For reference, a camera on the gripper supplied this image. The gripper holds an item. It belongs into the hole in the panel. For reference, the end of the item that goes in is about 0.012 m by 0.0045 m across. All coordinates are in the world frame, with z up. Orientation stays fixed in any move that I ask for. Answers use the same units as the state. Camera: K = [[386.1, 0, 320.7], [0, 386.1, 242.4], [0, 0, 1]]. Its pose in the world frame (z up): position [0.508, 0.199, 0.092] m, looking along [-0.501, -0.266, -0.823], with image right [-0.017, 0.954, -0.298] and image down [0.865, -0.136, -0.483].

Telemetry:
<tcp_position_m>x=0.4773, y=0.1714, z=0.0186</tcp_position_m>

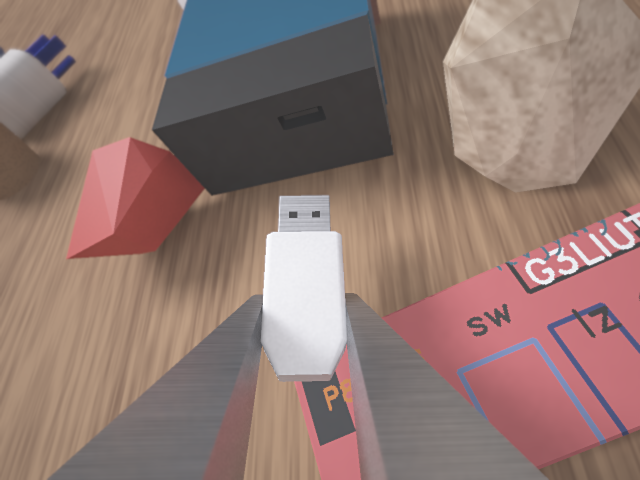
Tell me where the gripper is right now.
x=0.4773, y=0.1714, z=0.0186
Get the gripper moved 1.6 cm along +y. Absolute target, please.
x=0.4773, y=0.1874, z=0.0186
